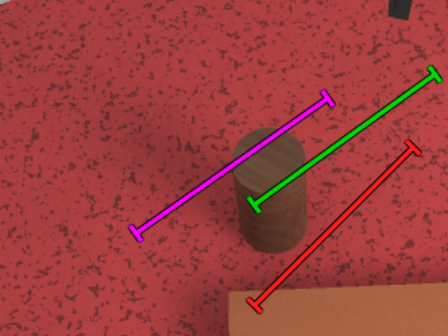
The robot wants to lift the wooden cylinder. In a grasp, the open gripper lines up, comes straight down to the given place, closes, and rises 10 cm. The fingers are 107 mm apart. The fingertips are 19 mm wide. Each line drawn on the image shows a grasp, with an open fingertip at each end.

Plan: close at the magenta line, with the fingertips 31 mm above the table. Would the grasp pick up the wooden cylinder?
No
